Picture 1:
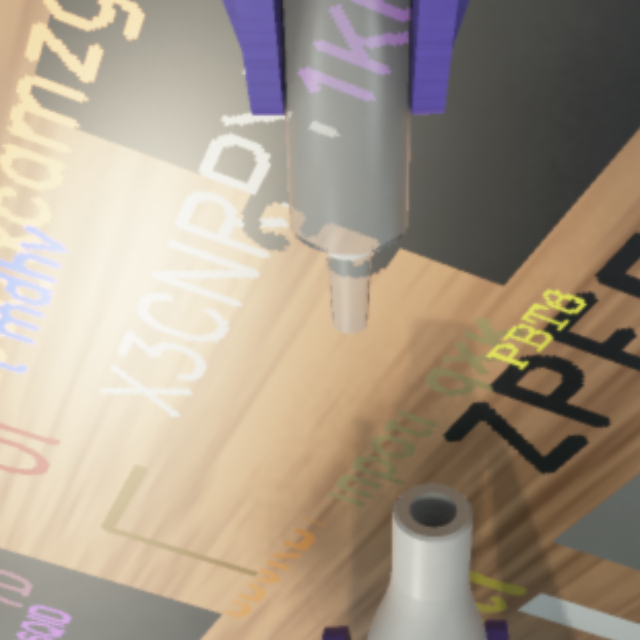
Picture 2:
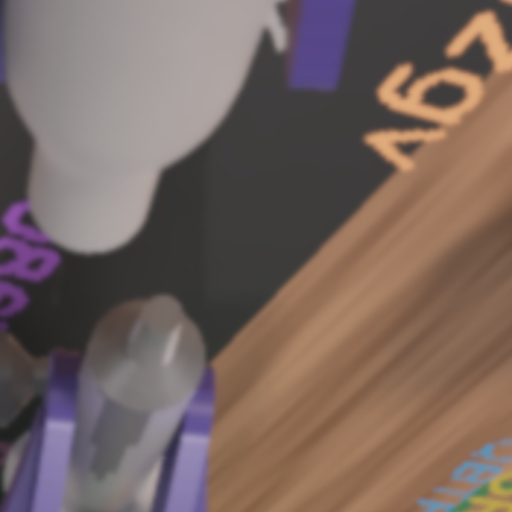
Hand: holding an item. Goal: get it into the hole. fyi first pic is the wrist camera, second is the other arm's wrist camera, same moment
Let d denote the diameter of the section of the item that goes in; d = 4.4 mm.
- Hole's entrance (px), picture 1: x=433, y=509
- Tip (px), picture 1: x=350, y=322
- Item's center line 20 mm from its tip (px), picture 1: x=348, y=150
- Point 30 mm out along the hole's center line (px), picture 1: x=442, y=296
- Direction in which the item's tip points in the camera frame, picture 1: [0.01, 0.79, 0.61]
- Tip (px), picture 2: x=163, y=314
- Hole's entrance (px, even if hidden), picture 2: x=88, y=197
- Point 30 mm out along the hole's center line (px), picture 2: x=58, y=322
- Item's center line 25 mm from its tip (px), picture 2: x=132, y=392
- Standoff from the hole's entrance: 26.4 mm
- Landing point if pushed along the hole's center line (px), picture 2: x=207, y=203
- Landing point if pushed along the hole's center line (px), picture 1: x=352, y=506

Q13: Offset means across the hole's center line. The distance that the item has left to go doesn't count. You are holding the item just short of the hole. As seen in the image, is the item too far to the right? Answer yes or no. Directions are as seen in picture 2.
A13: Yes

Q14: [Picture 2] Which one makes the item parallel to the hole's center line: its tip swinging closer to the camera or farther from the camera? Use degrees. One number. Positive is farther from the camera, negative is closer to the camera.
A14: 0
